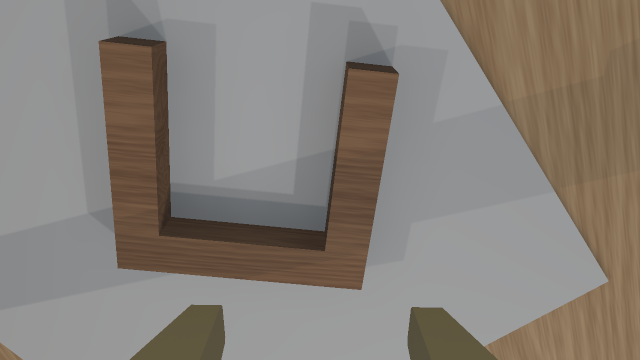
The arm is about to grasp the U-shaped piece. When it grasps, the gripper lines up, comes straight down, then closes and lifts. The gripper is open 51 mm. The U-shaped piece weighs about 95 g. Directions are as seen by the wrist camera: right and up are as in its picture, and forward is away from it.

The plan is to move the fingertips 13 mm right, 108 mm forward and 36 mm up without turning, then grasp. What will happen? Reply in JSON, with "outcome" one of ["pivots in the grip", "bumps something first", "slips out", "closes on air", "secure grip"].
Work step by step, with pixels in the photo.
Open fingertips: [293, 186] and [392, 187]
Their height above the table: 15 mm
Way in: clear.
The fingers overlap it by 6 mm from their tips.
Width at the pads: 23 mm
Once gripped, the pads press on it head-on.
Weight: about 95 g
Center of mass: [247, 194], 58 mm horizontally from the middle of where it's gripped
The pads can hold that.
Answer: {"outcome": "secure grip"}
